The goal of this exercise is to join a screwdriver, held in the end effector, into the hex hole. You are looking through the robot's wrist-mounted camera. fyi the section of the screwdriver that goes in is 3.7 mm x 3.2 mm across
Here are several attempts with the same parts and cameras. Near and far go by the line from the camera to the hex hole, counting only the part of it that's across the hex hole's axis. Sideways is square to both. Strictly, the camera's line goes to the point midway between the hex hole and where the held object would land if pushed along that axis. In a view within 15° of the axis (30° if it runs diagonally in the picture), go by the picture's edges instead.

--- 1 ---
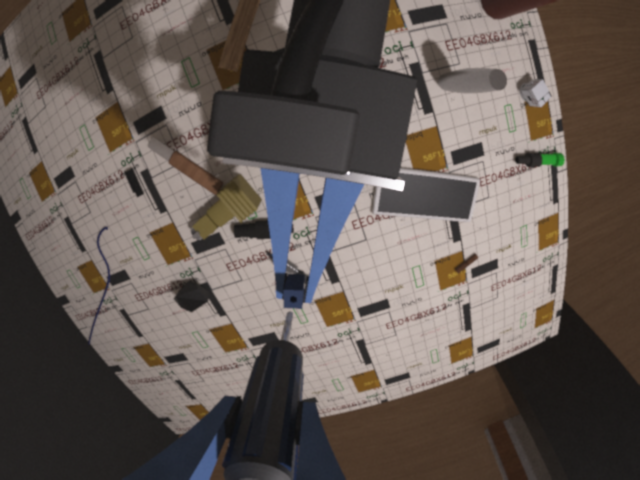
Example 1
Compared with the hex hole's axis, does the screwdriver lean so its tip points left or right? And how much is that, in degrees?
0°

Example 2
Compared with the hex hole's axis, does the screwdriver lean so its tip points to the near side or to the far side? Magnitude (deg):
0°

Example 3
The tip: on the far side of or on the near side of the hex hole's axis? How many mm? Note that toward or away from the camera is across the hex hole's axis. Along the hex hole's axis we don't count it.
0 mm

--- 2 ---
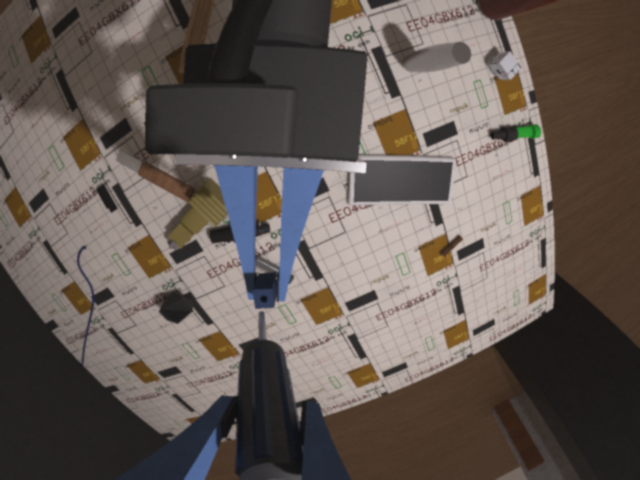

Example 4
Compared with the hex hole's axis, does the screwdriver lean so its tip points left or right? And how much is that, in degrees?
left, 7°

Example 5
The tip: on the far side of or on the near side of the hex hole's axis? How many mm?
far side, 3 mm

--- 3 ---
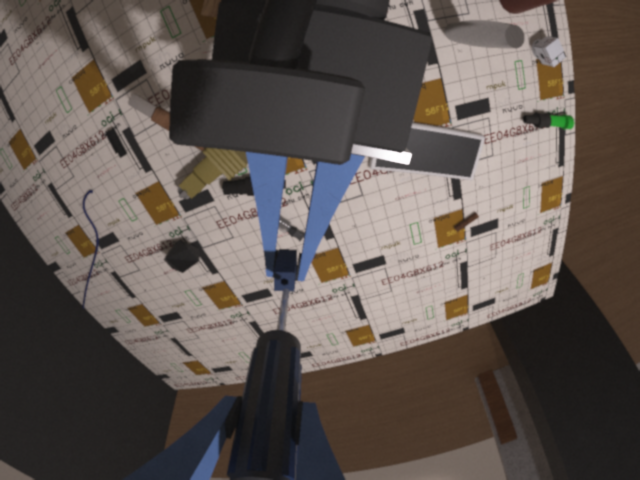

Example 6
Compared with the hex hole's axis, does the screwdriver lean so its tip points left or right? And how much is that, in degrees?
0°

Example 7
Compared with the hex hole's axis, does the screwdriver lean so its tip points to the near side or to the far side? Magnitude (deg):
0°

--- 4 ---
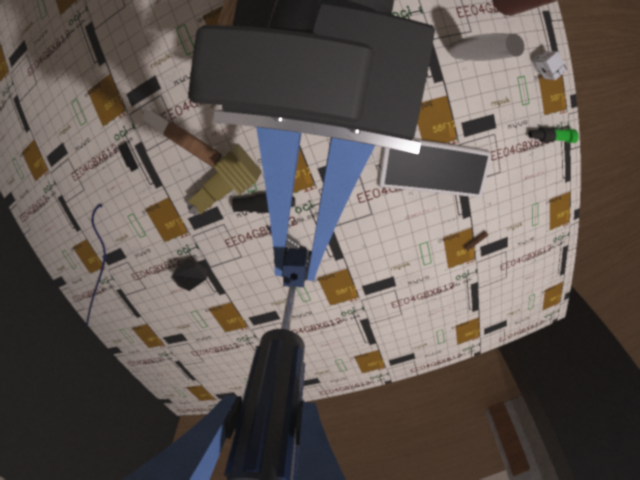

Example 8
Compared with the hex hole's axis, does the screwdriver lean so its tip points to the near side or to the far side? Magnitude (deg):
near side, 8°

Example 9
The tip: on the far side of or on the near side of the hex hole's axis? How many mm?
far side, 4 mm

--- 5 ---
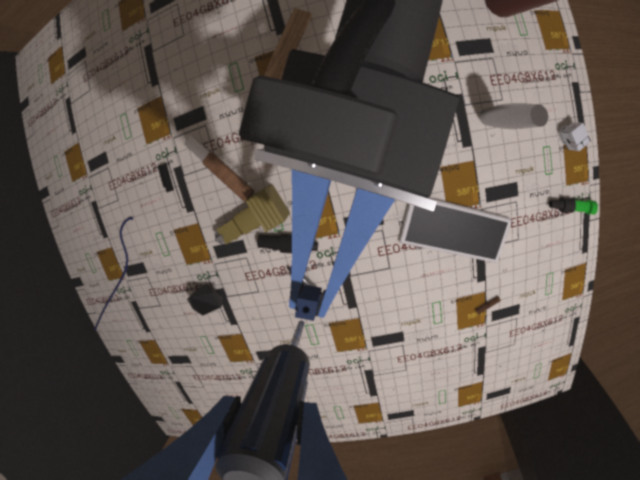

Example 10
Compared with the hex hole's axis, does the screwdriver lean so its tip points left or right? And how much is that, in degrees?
left, 2°

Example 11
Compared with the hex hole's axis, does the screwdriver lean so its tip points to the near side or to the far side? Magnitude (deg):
near side, 1°

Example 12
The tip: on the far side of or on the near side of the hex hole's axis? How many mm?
far side, 4 mm

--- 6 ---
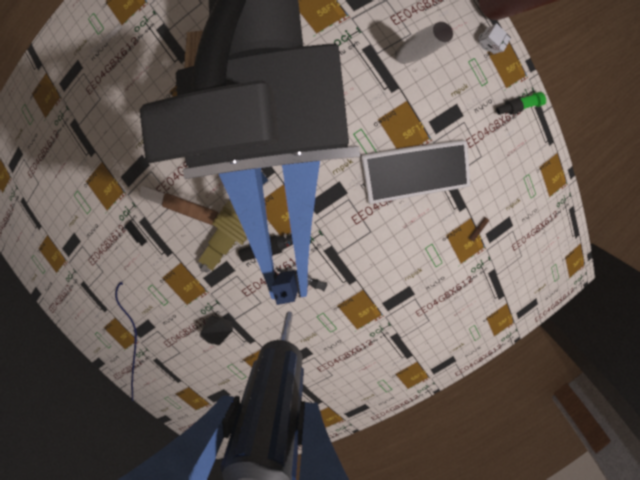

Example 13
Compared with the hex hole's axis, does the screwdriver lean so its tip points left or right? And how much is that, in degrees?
left, 3°

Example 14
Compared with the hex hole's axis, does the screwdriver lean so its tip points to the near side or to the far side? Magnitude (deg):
near side, 2°

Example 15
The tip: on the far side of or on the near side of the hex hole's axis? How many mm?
far side, 3 mm

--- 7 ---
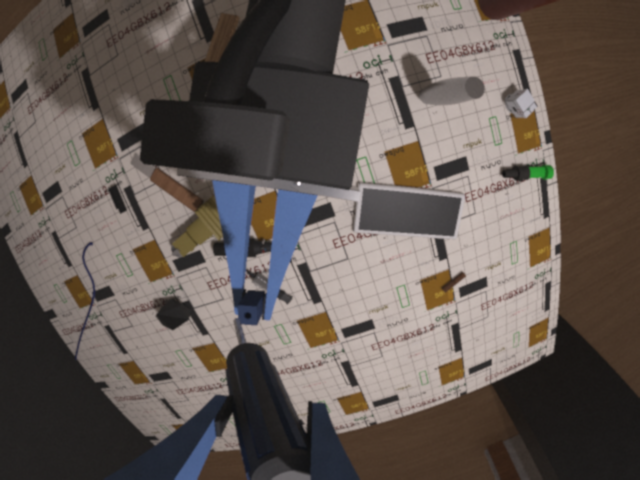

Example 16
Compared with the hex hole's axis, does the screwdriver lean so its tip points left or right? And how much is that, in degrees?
left, 18°

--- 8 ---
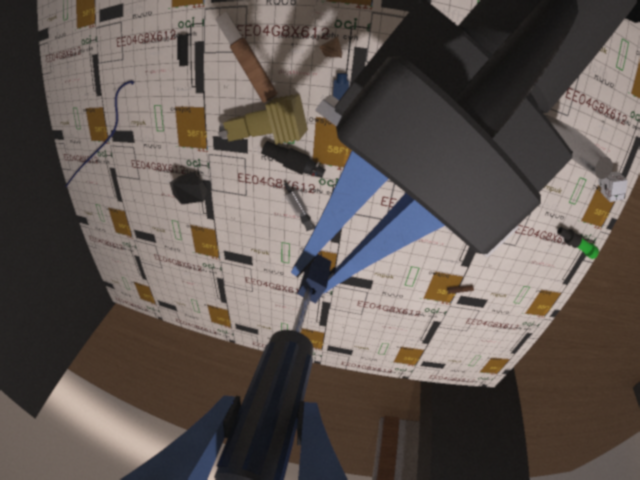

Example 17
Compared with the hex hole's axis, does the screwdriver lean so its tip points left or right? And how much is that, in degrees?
right, 2°

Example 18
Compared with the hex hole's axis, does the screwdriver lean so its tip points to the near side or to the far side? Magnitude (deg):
0°

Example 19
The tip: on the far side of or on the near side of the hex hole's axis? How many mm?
0 mm
